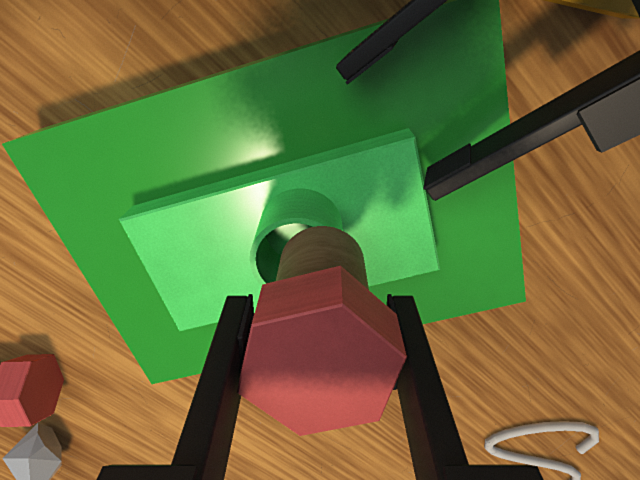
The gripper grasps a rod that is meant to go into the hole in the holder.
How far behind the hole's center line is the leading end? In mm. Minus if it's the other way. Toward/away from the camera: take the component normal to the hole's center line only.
-0.8
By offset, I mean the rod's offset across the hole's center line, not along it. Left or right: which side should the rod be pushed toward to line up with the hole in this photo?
left
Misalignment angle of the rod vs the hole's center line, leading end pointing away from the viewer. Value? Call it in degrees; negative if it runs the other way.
1
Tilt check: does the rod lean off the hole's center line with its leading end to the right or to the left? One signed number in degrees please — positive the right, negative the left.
1
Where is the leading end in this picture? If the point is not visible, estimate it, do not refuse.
[322, 261]
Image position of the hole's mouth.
[297, 261]
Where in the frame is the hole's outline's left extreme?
[255, 259]
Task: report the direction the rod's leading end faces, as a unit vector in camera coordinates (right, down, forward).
[0.02, -0.43, 0.90]
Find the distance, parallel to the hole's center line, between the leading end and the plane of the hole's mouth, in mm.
0.5 mm
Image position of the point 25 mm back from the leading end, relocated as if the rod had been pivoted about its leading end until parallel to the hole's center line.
[322, 302]
